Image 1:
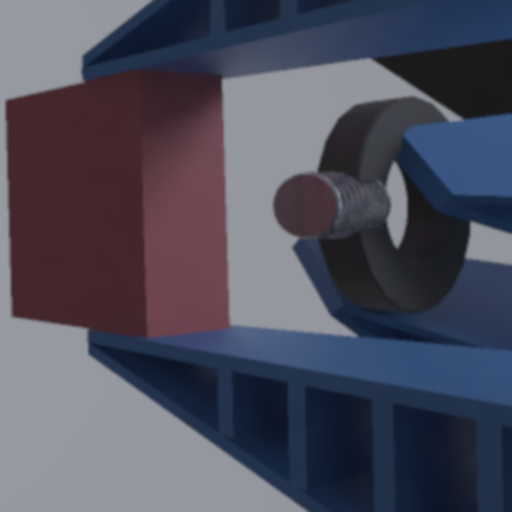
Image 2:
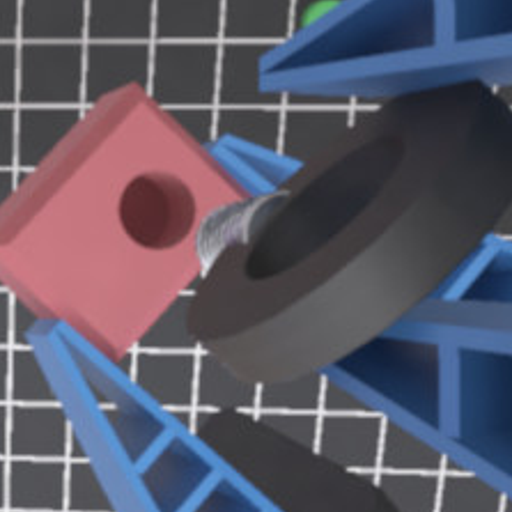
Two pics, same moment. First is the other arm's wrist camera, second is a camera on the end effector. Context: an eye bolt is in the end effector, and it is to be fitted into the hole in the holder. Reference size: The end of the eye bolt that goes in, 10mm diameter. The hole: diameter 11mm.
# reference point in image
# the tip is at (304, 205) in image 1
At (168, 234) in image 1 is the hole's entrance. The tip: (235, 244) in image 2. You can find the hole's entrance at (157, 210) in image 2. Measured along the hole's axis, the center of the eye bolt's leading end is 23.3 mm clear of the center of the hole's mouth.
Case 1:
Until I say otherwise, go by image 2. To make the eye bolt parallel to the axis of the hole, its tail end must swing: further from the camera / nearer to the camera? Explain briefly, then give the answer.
If it were straight, the eye bolt would be seen about 25° from end-on
It's seen about 23° from end-on
Its tail end leans 25 - 23 = 2° nearer to the camera, so its tip points further from the camera
Answer: Further

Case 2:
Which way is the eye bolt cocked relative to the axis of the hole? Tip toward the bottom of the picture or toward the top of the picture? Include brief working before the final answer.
Tip at (235, 244)
30 mm back along its center line: (375, 225)
If it were straight, that would be at (388, 243)
The difference has a component of 18.8 px toward the top of the picture
At about 11.35 px/mm, that's 18.8 / 11.35 = 1.7 mm
Its tail end leans asin(1.7 / 30) = 3° that way, so its tip points toward the bottom of the picture
Answer: Down

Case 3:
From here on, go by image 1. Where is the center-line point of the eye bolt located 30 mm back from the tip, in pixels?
(414, 204)

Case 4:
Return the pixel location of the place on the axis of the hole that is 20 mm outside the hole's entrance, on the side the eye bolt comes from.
(267, 229)

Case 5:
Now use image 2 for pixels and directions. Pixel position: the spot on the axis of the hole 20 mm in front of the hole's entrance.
(220, 204)

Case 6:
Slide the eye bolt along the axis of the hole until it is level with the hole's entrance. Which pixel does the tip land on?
(159, 245)

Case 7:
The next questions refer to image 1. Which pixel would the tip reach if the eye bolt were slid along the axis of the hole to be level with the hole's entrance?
(188, 209)
